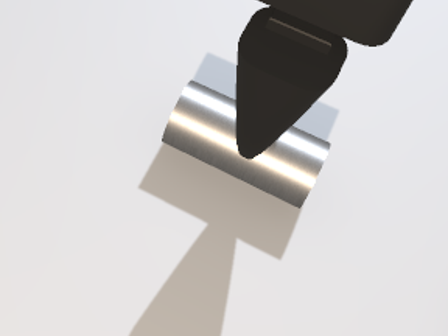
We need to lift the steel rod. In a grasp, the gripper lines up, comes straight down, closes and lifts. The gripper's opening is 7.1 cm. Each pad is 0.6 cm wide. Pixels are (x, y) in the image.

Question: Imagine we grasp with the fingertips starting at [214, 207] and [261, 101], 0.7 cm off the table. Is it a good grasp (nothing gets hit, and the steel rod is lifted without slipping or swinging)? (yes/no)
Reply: yes
